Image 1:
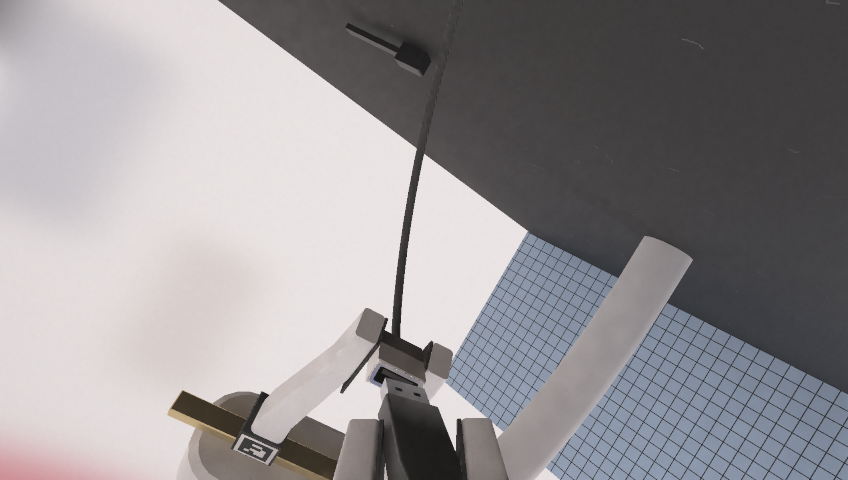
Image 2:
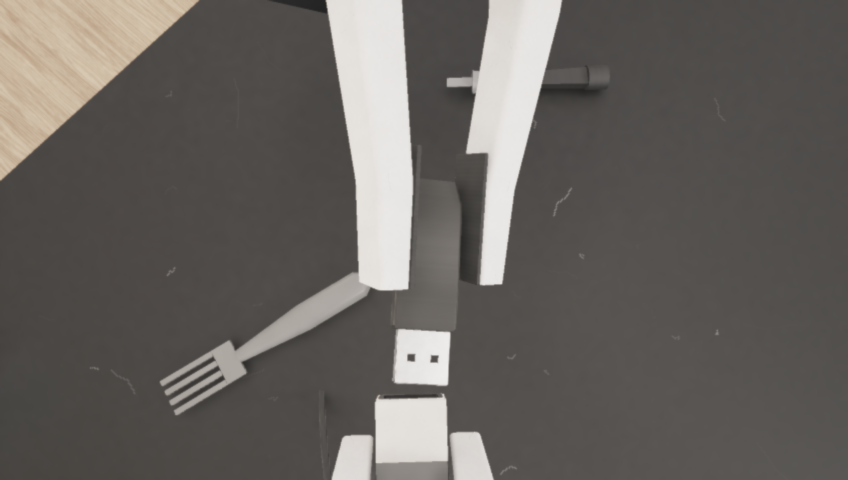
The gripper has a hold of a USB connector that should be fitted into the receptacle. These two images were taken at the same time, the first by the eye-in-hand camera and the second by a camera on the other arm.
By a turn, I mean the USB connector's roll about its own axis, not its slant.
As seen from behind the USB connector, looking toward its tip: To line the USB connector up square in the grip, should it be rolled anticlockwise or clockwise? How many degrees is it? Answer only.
anticlockwise, 21°

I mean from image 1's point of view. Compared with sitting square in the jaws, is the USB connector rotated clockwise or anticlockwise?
clockwise

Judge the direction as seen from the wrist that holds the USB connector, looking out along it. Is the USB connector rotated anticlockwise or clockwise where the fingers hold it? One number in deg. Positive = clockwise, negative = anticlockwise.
21

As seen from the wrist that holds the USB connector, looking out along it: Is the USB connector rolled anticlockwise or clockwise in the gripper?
clockwise
